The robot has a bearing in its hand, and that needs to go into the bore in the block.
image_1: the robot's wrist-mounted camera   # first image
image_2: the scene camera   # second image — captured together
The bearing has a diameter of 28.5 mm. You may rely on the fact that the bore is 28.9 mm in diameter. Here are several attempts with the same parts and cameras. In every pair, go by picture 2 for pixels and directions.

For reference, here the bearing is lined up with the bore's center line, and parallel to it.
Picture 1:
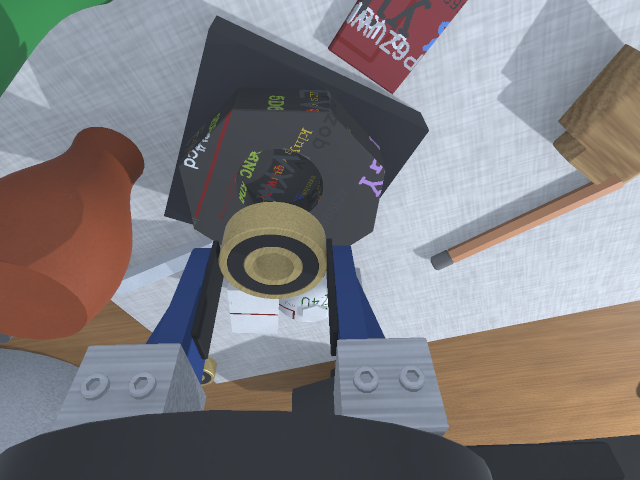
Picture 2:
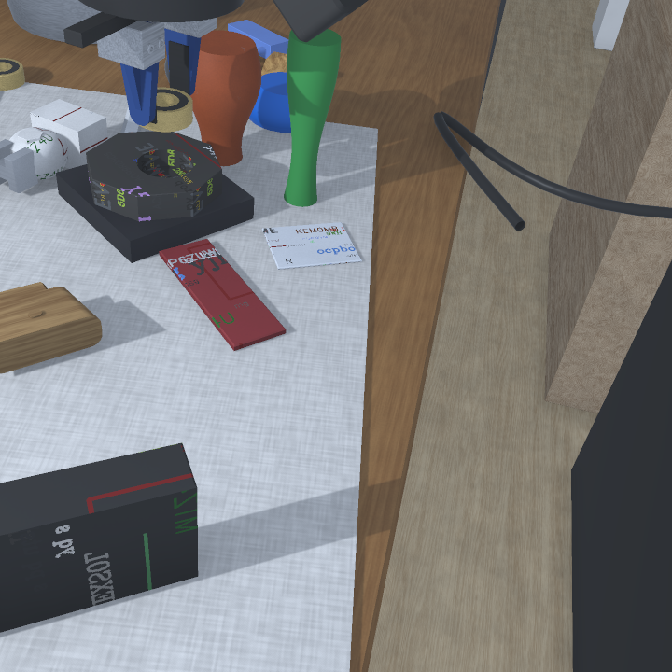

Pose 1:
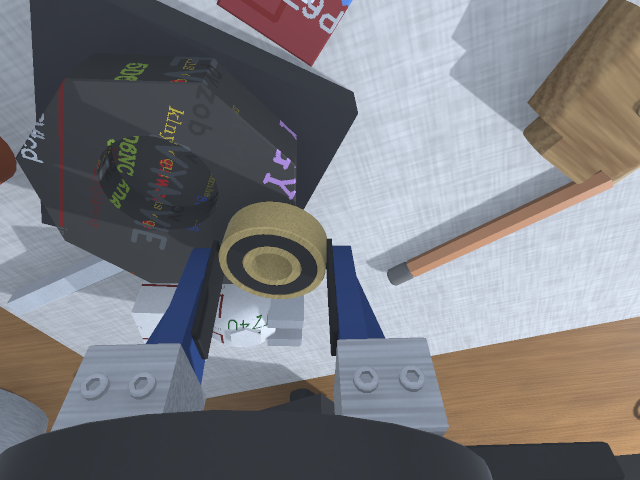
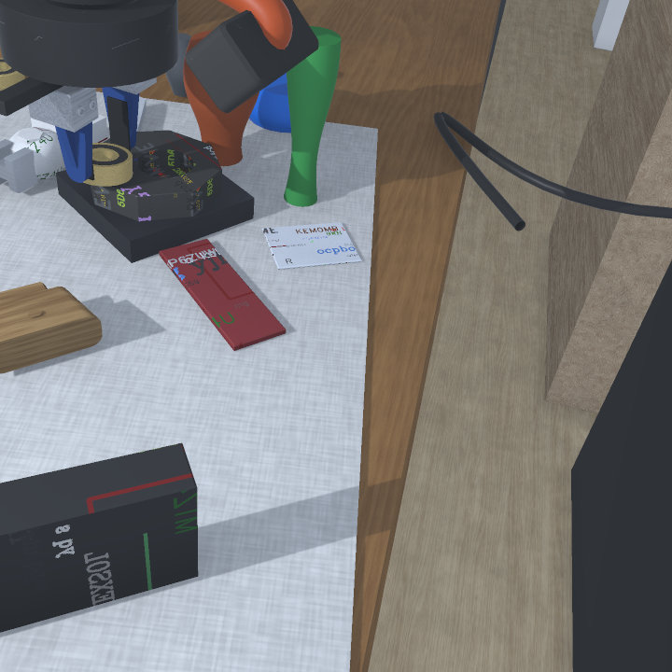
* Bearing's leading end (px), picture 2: [103, 173]
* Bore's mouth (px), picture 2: [165, 163]
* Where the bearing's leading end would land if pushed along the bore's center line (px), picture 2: [103, 176]
